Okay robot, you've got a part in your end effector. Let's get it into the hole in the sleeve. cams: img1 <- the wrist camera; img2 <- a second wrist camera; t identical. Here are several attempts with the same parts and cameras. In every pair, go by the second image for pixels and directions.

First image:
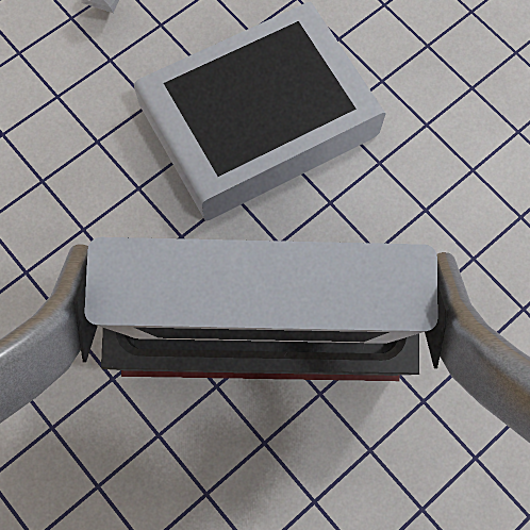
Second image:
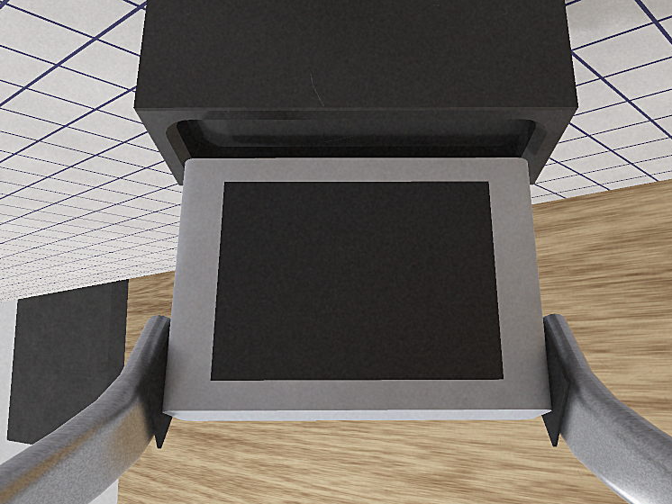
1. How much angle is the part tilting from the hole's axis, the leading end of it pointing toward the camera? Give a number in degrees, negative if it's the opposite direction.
0

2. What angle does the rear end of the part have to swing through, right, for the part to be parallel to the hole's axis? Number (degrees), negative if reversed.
0

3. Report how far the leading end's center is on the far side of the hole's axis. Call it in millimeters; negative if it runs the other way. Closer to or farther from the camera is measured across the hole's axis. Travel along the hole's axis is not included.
0.0

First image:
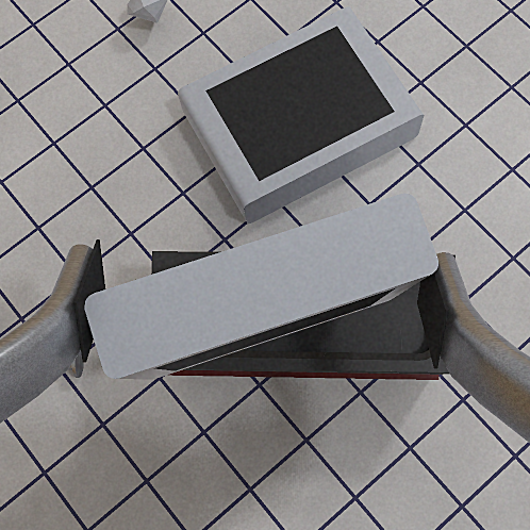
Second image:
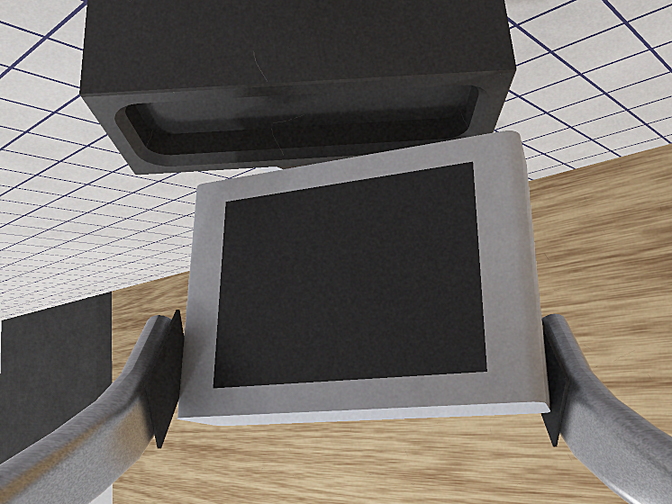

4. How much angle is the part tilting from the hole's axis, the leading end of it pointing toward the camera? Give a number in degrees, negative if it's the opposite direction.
1

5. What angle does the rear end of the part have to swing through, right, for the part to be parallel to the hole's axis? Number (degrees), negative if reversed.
4

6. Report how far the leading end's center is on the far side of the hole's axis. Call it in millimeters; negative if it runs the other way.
-0.3

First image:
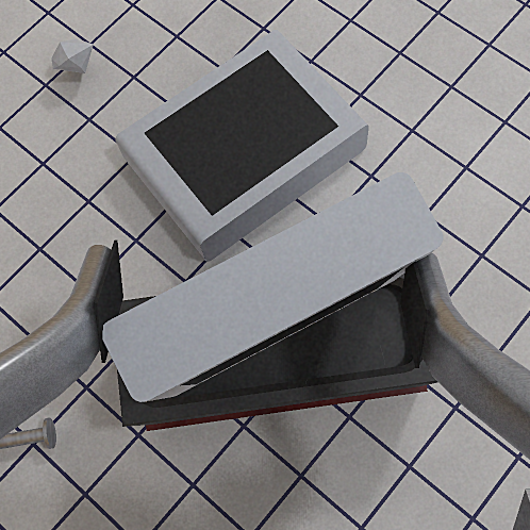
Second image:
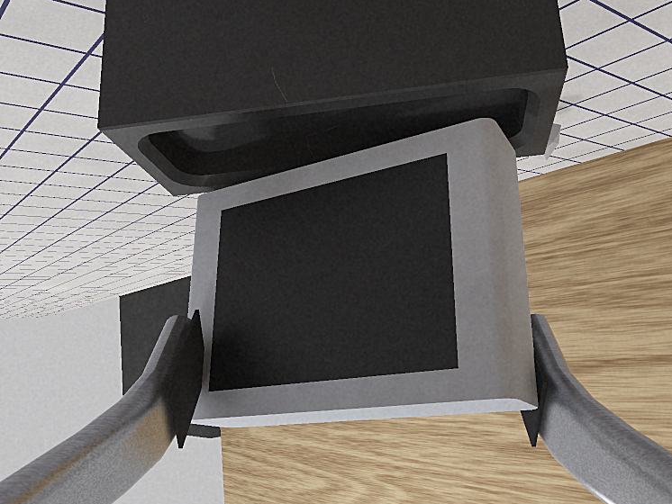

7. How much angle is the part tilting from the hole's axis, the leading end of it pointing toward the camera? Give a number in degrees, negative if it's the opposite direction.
-2

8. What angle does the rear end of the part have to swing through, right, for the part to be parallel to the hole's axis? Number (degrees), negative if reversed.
3

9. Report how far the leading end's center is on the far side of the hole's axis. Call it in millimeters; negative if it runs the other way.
7.9
